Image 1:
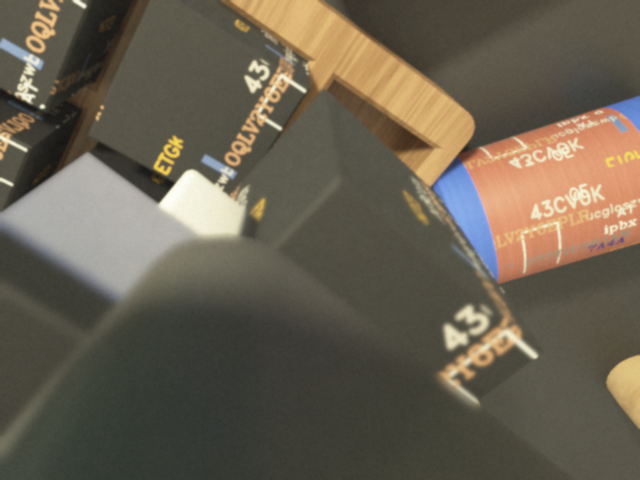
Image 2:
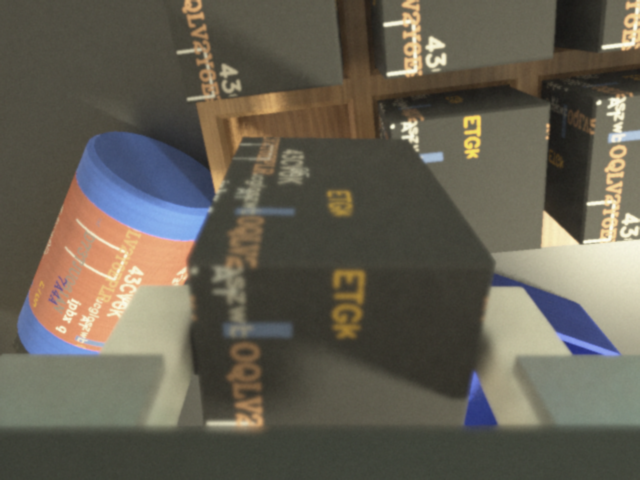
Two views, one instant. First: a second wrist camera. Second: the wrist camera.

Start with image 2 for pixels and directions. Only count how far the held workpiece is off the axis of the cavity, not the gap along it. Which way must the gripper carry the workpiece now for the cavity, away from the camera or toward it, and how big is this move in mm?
Away from the camera, 4.3 mm.
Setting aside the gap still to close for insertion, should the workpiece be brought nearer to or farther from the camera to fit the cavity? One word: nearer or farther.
farther
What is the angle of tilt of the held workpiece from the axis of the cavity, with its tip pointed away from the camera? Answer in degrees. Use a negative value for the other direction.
-1.1
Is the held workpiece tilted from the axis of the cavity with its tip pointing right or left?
Left
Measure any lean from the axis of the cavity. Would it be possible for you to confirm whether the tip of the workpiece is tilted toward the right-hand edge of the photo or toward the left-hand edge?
It is tilted toward the left-hand edge.
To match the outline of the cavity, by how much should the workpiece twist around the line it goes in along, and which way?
Anticlockwise, 8.3°.
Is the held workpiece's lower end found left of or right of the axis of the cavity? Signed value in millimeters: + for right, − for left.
13.0
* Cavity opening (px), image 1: (350, 167)
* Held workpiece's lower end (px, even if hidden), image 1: (329, 200)
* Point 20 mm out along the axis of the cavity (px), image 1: (355, 188)
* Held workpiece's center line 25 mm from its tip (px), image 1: (333, 237)
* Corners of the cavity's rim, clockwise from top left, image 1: (334, 80), (436, 150), (362, 240), (265, 184)
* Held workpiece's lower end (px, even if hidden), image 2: (323, 213)
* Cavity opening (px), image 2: (293, 174)
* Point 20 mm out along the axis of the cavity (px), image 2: (287, 190)
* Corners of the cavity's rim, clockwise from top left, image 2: (221, 119), (347, 104), (359, 224), (244, 235)
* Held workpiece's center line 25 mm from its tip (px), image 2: (326, 251)
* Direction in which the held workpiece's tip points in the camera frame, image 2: [-0.02, -0.44, 0.90]
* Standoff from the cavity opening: 45.9 mm
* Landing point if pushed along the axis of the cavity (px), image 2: (328, 170)
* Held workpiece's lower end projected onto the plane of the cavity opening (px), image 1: (321, 148)
